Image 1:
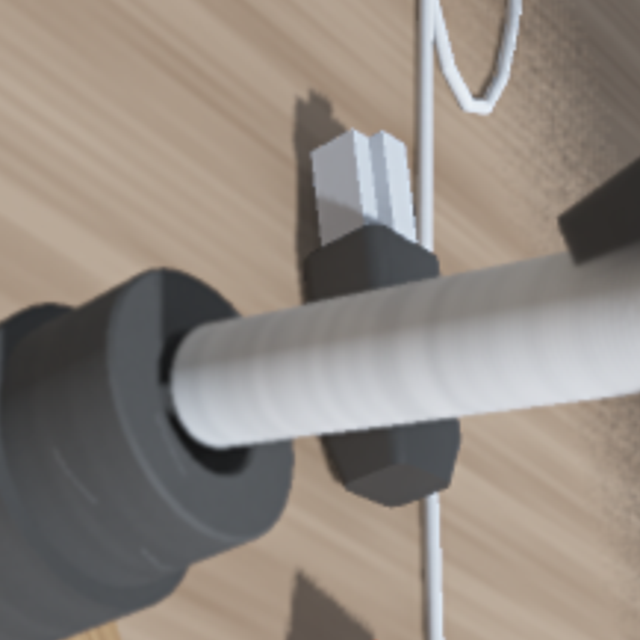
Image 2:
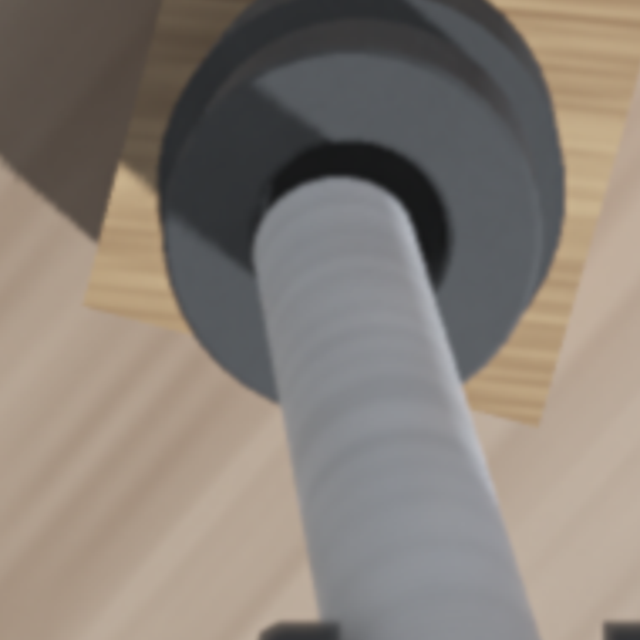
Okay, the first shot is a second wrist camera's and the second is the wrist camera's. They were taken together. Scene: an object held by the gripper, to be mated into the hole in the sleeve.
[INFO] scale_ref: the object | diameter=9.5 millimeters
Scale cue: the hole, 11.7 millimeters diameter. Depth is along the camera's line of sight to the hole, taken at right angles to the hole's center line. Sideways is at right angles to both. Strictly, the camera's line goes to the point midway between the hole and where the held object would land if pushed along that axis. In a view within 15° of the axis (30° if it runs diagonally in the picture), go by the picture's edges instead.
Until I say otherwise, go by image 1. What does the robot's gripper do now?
Tilt the object's back end 11° up in the image and 16° away from the camera, pivoting on its tip. Shift the object 0.9 mm down in the image. Then slide it straight in.
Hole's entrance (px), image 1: (208, 402)
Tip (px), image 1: (217, 385)
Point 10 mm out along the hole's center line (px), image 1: (310, 355)
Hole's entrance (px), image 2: (351, 236)
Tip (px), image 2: (333, 249)
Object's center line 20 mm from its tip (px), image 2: (382, 444)
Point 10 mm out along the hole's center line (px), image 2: (341, 279)
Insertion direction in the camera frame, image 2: [0.00, -0.10, 0.99]
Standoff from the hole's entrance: 1.7 mm
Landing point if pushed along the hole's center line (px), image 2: (335, 242)
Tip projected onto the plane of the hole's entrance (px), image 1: (201, 392)
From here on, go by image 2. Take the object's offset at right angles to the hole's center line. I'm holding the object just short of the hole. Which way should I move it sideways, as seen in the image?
Right.
